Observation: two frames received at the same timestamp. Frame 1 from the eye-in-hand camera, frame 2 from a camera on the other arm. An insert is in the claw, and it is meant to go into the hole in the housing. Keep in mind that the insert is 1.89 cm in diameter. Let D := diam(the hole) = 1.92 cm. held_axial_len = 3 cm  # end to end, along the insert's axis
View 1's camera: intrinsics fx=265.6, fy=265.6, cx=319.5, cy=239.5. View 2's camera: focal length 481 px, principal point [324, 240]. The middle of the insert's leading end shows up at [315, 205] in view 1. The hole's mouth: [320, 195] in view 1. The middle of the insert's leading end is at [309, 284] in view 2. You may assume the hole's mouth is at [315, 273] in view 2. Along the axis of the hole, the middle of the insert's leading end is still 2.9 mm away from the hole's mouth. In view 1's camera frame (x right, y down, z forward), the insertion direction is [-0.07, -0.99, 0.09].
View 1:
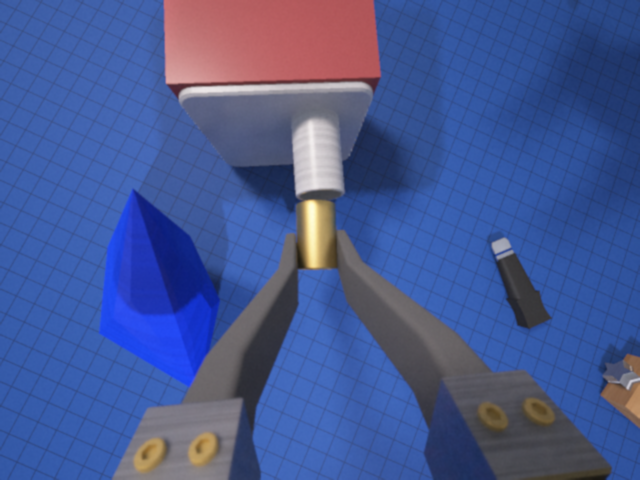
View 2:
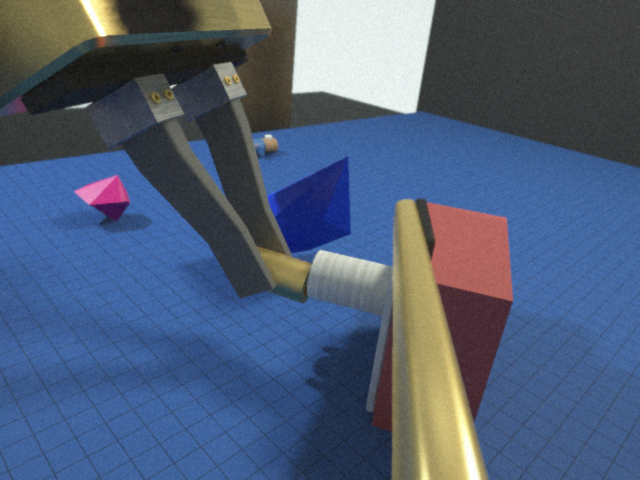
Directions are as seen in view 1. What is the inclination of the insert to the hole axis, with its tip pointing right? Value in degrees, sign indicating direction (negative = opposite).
+3
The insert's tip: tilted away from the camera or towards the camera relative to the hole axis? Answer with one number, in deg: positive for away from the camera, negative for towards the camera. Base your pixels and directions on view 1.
+3
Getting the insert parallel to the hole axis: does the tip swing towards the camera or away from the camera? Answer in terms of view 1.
towards
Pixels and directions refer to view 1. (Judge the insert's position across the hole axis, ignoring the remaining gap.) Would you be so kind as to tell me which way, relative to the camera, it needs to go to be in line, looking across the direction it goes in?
Toward the camera
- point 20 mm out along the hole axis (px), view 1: [323, 239]
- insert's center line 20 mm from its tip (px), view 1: [316, 247]
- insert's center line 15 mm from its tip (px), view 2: [279, 274]
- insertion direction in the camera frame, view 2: [0.95, 0.21, -0.23]
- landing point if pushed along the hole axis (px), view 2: [315, 285]
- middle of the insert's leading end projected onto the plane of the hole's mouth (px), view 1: [315, 199]
